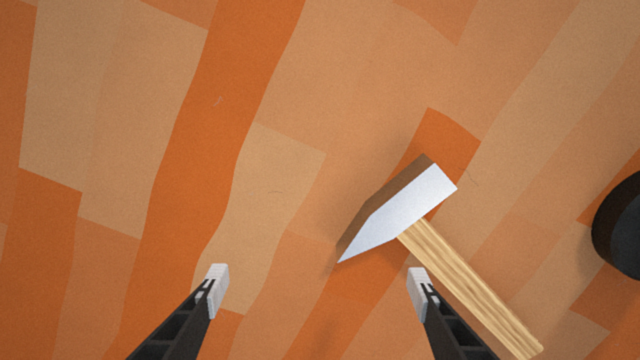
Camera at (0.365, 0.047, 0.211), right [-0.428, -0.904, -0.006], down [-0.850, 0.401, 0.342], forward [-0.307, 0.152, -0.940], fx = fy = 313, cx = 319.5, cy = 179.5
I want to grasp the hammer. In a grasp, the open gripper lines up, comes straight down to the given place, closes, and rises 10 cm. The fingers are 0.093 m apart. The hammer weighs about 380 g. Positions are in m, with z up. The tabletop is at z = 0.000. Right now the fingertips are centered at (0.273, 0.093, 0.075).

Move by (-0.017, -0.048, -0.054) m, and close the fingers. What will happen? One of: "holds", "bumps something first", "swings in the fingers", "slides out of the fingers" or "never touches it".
holds

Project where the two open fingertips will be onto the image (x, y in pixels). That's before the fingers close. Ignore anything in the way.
(325, 217) and (462, 220)

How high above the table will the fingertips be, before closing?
0.021 m

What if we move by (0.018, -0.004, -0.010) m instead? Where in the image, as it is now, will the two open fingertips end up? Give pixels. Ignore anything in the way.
(224, 233) and (398, 236)

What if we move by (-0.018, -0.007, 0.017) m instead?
(250, 317) and (442, 321)

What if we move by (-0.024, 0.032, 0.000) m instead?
(203, 326) and (368, 329)

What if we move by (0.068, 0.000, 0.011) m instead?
(138, 168) and (358, 172)
